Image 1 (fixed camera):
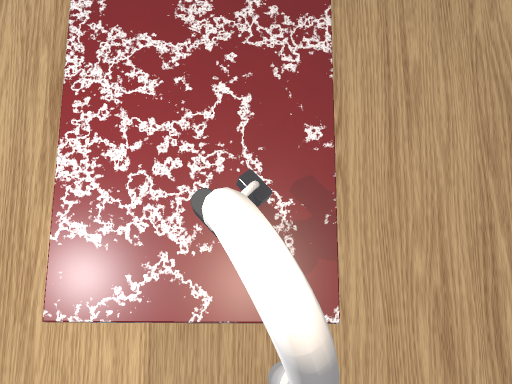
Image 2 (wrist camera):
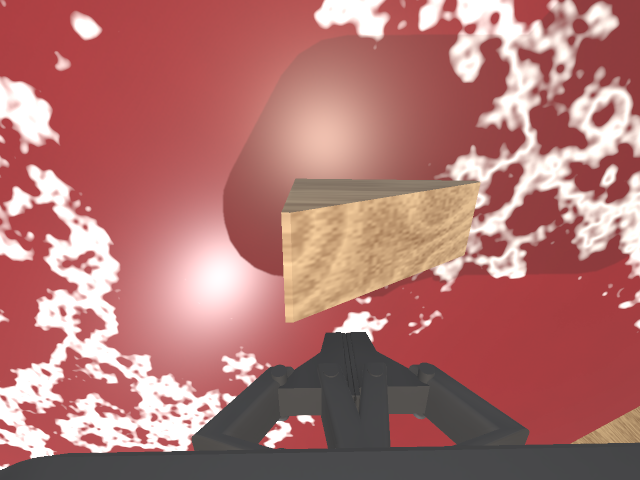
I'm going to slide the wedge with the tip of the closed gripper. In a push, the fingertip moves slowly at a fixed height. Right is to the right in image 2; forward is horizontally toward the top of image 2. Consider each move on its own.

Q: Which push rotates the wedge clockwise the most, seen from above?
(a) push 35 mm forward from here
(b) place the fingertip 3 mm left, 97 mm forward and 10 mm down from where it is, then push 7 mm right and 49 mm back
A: (a)

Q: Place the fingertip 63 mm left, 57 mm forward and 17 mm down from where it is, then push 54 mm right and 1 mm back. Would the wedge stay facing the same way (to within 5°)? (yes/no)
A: no

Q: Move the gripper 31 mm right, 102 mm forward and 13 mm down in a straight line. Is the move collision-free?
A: No
